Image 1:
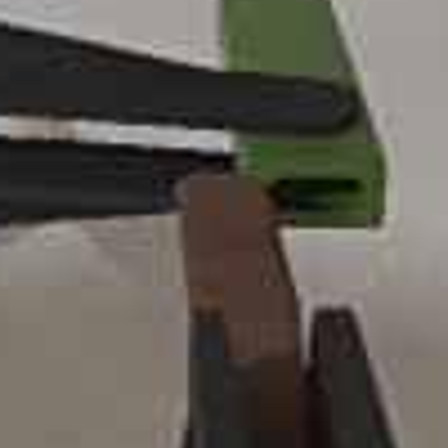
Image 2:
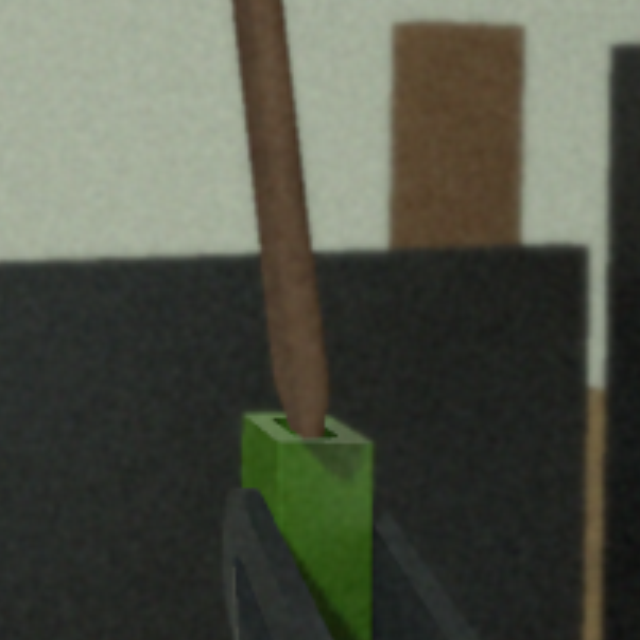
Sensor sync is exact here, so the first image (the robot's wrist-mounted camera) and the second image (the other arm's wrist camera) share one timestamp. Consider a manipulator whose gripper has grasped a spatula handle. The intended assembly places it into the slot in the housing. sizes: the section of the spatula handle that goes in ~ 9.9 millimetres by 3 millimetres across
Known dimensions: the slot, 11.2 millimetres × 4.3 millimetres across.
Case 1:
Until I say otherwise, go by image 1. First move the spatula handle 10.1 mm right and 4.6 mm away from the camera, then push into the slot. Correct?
No. Tilt the spatula handle's back end 6.8 deg away from the camera, pivoting on its leading end. Then make that move, and slide it straight in.

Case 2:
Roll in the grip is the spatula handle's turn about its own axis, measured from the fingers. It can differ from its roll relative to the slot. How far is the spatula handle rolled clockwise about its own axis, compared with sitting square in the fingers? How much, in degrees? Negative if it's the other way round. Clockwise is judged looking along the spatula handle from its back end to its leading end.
0.0

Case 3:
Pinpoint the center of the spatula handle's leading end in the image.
[219, 179]

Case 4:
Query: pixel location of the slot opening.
[316, 194]

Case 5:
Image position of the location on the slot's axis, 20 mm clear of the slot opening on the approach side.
[337, 281]

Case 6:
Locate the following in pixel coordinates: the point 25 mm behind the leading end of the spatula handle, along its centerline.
[235, 261]

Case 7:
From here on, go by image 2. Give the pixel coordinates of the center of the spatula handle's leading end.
[306, 432]

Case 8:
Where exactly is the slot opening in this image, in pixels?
[304, 427]

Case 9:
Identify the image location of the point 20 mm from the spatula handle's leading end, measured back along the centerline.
[279, 201]

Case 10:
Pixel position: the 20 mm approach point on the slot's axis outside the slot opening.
[305, 216]

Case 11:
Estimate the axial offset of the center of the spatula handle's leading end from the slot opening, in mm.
1.4 mm

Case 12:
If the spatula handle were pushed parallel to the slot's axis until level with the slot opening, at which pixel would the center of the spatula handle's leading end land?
[306, 448]

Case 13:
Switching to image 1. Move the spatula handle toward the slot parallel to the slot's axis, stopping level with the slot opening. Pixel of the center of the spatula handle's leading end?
[218, 174]
